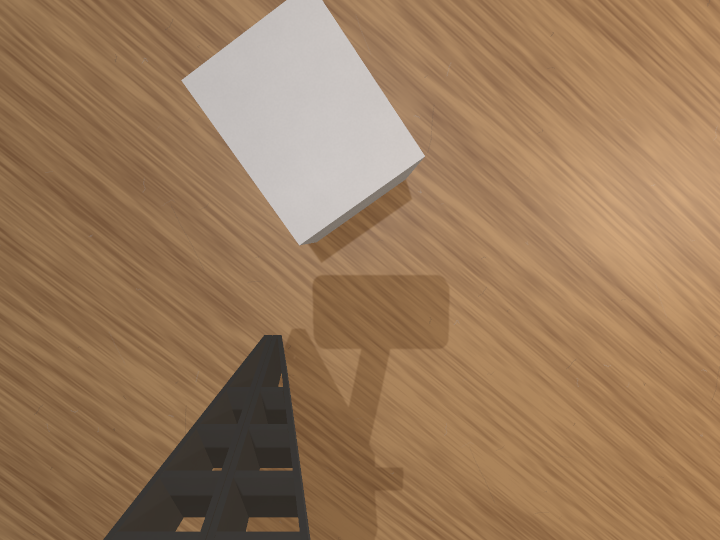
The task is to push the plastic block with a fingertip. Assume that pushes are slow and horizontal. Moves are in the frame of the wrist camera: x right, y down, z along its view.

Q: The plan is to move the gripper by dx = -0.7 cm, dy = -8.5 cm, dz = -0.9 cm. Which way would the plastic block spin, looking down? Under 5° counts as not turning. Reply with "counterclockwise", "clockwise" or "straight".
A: clockwise
